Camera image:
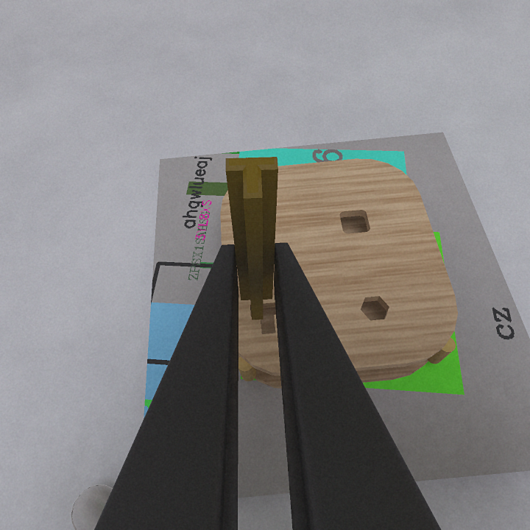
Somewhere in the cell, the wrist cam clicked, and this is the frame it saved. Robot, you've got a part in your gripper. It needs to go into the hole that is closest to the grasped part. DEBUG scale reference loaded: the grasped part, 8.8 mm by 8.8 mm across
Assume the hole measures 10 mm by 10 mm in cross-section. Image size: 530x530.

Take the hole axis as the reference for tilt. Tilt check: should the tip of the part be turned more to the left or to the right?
right
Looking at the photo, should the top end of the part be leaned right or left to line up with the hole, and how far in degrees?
Left, 3°
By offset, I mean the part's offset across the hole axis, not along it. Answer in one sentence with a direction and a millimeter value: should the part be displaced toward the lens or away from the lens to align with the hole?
It should be displaced 1.3 mm away from the lens.
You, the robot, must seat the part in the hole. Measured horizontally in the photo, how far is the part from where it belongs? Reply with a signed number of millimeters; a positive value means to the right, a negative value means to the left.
-2.5 mm
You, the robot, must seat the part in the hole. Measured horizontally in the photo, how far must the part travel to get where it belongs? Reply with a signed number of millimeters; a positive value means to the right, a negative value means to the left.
+2.5 mm
